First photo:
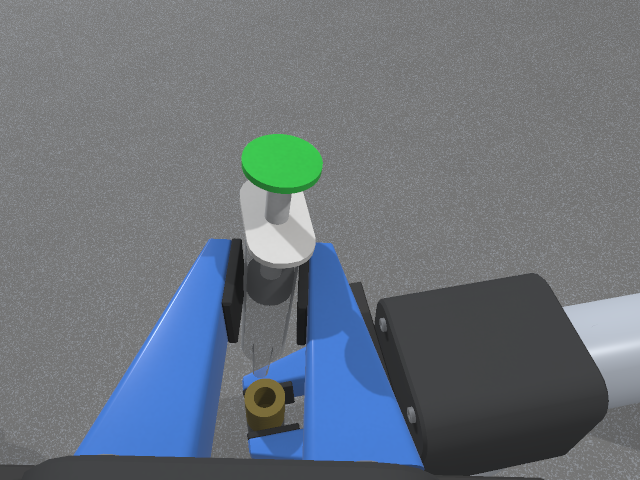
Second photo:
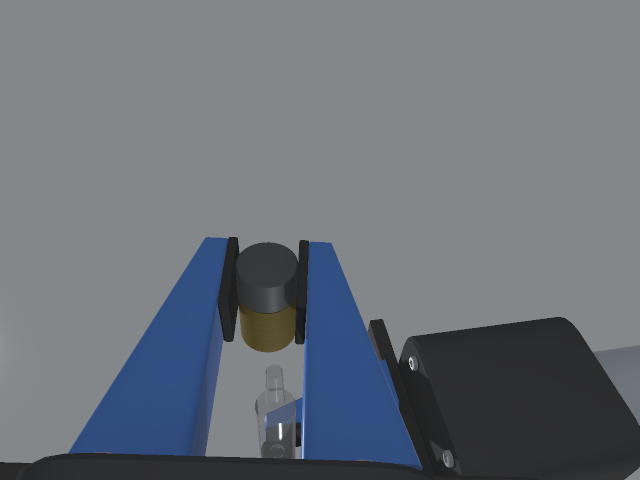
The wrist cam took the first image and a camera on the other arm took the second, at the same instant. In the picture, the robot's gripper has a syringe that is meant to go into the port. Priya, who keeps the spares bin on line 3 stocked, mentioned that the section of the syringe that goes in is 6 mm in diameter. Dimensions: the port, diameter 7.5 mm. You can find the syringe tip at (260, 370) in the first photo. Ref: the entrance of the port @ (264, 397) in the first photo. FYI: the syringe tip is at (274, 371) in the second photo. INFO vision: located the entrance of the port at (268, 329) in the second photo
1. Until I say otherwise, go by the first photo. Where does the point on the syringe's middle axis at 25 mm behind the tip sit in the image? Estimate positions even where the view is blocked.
(264, 328)
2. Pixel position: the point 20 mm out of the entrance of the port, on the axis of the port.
(263, 369)
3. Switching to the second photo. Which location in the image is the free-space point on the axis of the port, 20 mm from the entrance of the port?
(269, 372)
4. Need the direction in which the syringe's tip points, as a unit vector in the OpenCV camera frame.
[0.03, -0.77, -0.64]
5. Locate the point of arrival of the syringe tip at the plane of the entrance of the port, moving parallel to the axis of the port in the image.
(273, 325)
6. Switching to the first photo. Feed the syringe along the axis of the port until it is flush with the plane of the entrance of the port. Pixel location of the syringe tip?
(261, 400)
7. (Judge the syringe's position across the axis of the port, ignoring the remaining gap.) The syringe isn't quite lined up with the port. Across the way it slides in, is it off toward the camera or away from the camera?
toward
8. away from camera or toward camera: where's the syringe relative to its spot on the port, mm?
toward camera, 1 mm
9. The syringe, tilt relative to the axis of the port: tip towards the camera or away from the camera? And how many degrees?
1° away
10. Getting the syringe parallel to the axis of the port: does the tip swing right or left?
right
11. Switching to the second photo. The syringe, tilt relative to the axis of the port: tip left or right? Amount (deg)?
1° left
